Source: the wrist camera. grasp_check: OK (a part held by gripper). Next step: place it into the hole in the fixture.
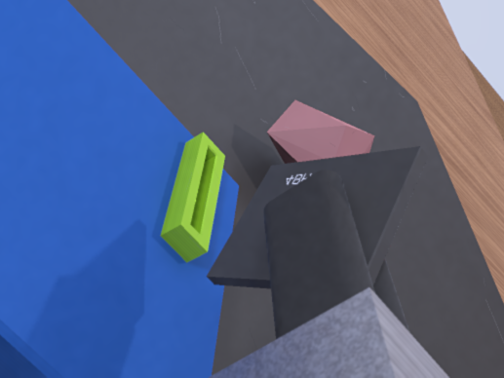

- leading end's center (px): (243, 222)
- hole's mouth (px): (205, 186)
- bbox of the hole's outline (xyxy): [191, 146, 216, 234]
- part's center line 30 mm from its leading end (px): (385, 216)
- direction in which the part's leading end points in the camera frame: [-0.55, 0.24, 0.80]
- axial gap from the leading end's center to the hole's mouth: 11 mm
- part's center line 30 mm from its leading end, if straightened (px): (397, 141)
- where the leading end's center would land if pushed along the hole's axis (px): (193, 248)

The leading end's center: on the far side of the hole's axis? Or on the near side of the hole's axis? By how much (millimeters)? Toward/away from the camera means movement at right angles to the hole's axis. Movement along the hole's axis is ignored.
near side, 15 mm

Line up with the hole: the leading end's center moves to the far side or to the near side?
far side

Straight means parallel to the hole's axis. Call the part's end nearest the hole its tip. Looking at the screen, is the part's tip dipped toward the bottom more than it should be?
No

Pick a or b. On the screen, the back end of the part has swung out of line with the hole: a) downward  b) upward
a

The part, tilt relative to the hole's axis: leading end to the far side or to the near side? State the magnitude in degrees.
far side, 25°

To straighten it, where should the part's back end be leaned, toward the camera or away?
It should be leaned away from the camera.
